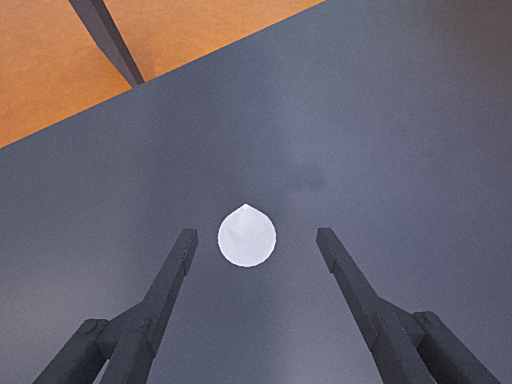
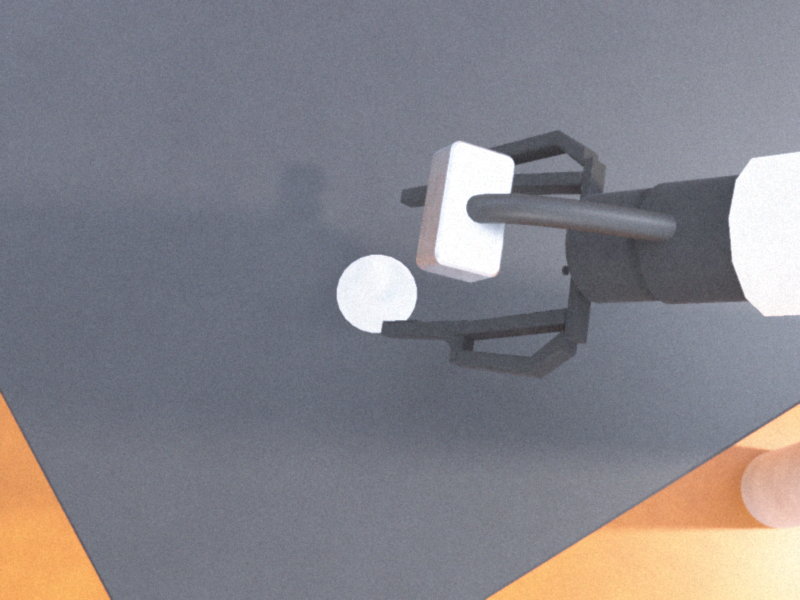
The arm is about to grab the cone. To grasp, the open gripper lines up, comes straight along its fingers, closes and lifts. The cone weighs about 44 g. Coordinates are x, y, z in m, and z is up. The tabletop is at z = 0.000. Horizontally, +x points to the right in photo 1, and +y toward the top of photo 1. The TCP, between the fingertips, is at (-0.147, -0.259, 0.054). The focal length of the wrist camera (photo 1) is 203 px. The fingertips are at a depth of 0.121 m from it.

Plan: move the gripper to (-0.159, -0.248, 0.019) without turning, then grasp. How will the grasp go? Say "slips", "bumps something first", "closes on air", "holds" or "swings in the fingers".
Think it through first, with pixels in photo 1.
Open fingertips: (195, 231) and (287, 231)
Their height above the table: 0.019 m
Way in: clear.
The fingers overlap it by 0.020 m from their tips.
Width at the pads: 0.037 m
Once gripped, the pads press on it about 20° from head-on.
Weight: about 44 g
Center of mass: (246, 230)
The pads can hold that.
Answer: holds

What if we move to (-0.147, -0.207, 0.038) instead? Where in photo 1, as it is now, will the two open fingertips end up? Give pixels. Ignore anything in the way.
(210, 173) and (302, 173)

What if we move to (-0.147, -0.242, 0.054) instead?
(200, 209) and (313, 209)

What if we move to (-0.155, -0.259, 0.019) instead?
(197, 245) and (292, 244)
